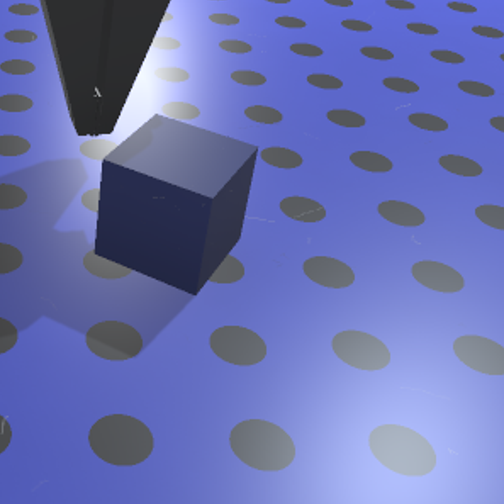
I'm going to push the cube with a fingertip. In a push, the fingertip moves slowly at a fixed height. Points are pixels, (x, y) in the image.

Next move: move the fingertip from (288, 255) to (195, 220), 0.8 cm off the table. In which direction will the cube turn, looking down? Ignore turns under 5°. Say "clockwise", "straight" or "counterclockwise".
counterclockwise
